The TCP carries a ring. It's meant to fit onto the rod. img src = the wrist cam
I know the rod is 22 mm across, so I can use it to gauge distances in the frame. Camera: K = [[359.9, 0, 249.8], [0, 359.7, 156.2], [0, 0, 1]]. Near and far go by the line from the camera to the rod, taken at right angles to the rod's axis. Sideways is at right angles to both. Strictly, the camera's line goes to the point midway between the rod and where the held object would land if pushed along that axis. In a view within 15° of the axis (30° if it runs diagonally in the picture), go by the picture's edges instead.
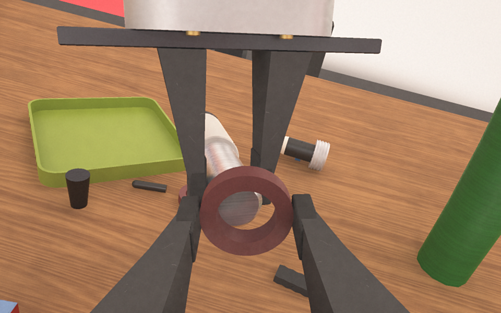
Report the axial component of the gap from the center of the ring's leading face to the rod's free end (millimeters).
4.9 mm
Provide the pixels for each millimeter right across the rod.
2.5
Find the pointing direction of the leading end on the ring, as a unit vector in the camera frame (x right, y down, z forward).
[-0.02, -0.40, 0.92]
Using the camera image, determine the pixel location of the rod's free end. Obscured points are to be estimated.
[237, 206]
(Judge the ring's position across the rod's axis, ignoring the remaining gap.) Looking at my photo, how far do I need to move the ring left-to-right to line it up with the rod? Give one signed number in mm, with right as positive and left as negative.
-3.3 mm
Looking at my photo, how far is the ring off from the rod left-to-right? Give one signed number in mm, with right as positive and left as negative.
+3.3 mm
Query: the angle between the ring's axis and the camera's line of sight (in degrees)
31°
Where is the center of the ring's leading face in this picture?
[246, 205]
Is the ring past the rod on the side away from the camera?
No
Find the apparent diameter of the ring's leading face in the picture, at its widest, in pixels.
89 px
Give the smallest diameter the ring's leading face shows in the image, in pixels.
76 px
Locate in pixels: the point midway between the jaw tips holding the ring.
[246, 208]
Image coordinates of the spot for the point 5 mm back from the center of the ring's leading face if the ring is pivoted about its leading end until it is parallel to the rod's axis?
[249, 211]
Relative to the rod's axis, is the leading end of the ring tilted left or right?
Right
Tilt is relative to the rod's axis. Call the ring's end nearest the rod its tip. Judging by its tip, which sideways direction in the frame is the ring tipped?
Right
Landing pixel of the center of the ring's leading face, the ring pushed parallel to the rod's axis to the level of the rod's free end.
[243, 199]
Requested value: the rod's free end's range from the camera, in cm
14.9 cm
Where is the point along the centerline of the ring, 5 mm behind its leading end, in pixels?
[246, 212]
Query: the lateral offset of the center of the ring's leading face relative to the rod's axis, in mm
3.7 mm
